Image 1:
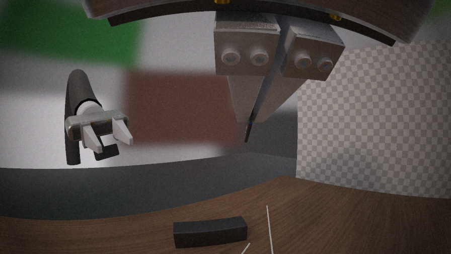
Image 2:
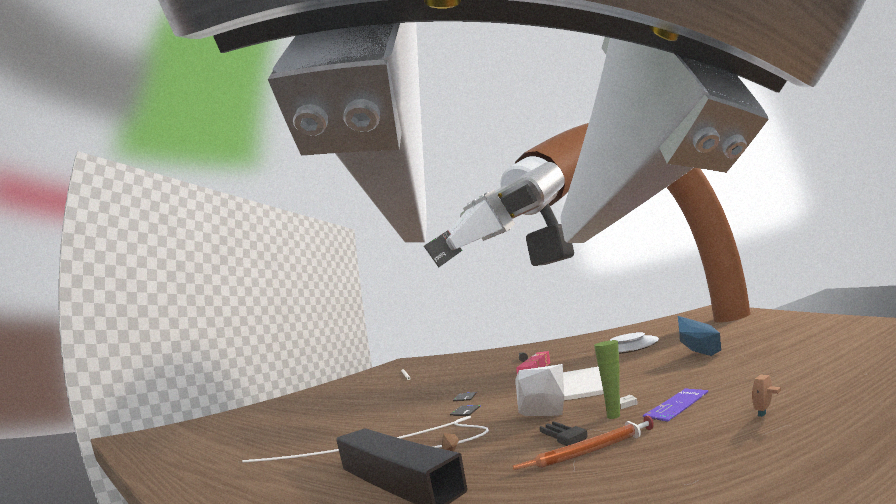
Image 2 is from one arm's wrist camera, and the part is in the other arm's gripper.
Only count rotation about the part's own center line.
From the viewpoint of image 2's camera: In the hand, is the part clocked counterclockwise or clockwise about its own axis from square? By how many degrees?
7° counterclockwise

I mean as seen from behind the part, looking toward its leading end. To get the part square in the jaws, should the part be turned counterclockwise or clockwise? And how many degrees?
7° counterclockwise

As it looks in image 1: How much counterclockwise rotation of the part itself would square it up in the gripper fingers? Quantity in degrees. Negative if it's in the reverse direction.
7

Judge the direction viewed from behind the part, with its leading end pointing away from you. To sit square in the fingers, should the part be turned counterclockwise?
Yes
